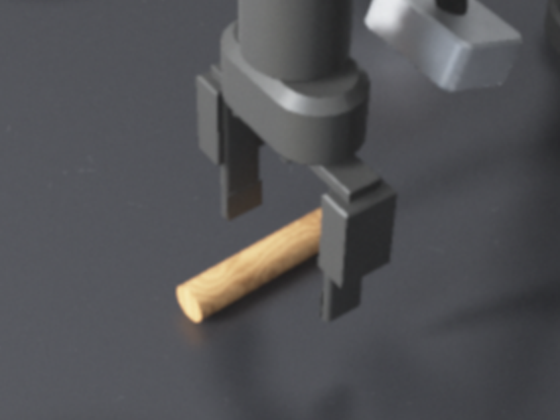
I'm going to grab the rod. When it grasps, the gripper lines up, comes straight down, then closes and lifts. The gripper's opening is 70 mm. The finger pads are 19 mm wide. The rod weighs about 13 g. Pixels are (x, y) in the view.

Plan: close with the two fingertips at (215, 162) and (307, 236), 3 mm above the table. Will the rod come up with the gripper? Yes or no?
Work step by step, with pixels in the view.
Way in: a finger hits the rod at (301, 228).
Answer: No
